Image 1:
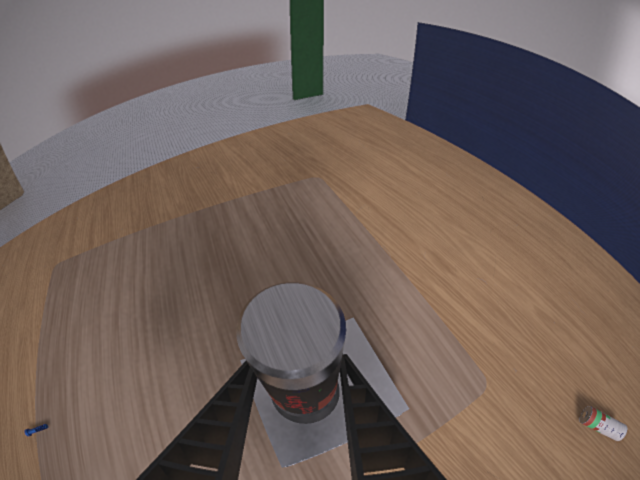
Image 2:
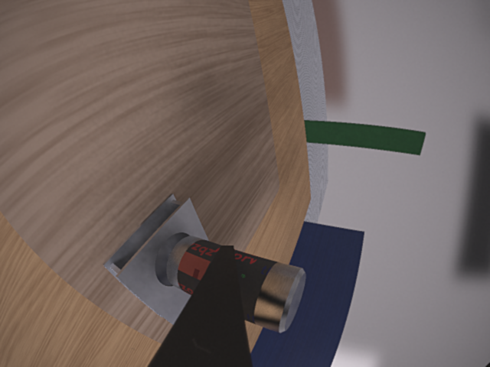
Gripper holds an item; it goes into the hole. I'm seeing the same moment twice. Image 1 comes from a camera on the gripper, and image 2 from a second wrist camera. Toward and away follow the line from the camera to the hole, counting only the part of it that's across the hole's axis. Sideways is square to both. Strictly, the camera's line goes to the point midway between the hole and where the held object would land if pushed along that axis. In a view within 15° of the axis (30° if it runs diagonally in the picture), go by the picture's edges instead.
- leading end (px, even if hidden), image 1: (302, 386)
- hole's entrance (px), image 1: (304, 390)
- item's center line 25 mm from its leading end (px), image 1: (299, 371)
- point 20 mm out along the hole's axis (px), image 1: (302, 380)
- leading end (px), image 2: (184, 261)
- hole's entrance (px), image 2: (177, 260)
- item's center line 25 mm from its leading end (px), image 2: (216, 274)
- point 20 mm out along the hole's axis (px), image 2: (200, 270)
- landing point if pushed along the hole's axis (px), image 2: (178, 258)
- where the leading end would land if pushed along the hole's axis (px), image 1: (303, 388)
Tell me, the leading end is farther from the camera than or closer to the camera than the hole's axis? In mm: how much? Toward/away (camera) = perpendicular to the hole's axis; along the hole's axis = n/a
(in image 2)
0 mm
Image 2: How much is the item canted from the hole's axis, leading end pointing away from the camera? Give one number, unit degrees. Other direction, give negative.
0.0
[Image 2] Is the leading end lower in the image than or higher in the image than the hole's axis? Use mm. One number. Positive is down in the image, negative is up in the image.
-1
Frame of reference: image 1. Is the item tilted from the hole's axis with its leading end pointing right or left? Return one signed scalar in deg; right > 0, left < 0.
0.0
